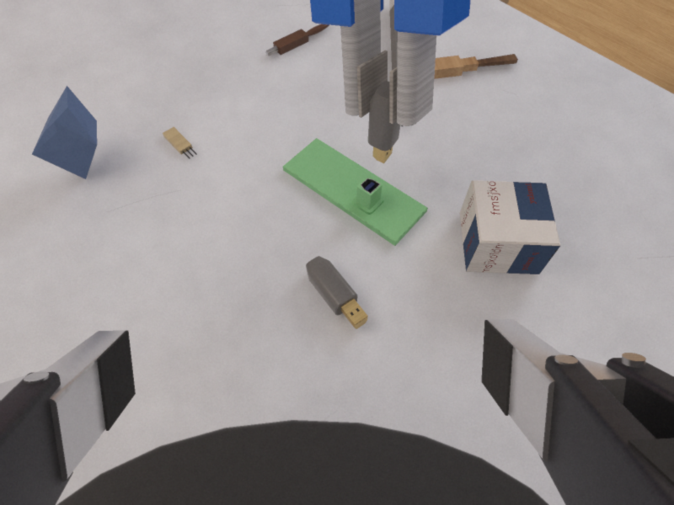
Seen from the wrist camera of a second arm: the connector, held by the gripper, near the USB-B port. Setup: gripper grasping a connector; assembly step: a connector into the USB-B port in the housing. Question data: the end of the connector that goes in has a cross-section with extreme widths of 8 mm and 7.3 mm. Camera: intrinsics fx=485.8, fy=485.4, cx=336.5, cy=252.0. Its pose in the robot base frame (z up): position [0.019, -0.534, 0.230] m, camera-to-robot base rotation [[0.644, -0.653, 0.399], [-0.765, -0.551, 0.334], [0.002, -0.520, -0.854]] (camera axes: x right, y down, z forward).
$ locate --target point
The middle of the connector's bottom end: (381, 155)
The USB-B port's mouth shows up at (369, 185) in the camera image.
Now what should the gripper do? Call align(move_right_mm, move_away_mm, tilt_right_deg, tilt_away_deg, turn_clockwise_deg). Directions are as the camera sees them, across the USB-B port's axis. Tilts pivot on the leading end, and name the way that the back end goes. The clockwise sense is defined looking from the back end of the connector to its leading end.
align(-4.6, 3.2, 1, 3, 7)
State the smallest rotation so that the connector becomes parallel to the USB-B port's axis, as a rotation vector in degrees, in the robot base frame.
[-1, 3, 0]
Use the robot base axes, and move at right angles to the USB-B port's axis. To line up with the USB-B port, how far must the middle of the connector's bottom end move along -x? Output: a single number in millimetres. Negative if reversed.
-0.1
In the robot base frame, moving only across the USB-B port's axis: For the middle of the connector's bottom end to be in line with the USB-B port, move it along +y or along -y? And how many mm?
5.6 mm +y
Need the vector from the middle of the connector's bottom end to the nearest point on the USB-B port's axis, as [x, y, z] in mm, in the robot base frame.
[0.1, 5.6, 0.0]
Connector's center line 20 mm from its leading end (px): (384, 127)
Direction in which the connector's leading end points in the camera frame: [0.02, 0.48, 0.87]
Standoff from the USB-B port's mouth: 27.6 mm
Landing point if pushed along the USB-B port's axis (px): (377, 190)
